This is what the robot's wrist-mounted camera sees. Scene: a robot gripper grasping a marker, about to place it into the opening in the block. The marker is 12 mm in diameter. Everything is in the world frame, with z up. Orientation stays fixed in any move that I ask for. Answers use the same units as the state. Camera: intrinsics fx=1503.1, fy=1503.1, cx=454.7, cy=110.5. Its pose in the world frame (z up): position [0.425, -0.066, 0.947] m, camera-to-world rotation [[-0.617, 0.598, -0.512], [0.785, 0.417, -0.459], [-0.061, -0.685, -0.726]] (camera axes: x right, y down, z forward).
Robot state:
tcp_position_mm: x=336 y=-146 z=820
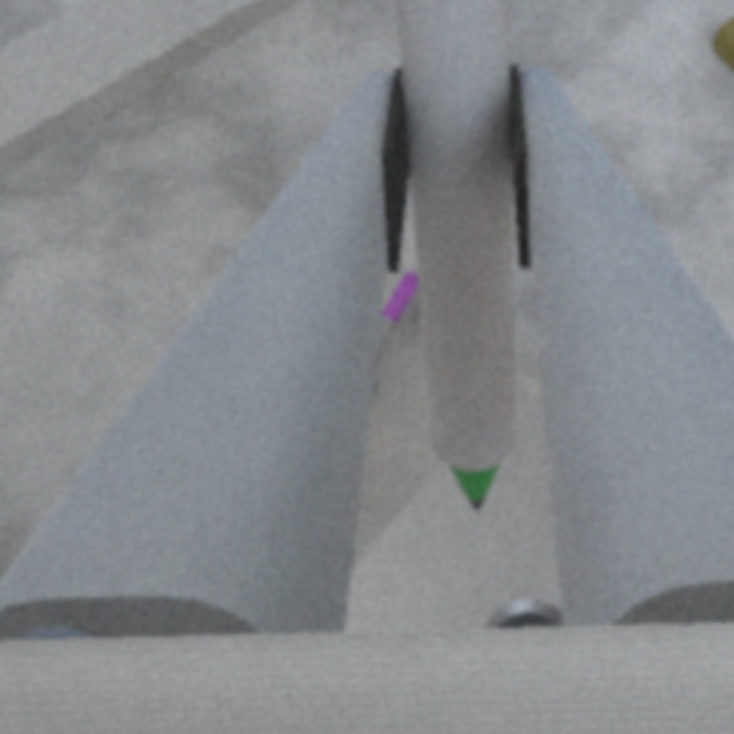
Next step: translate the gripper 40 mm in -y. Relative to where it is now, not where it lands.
x=0 y=-40 z=0
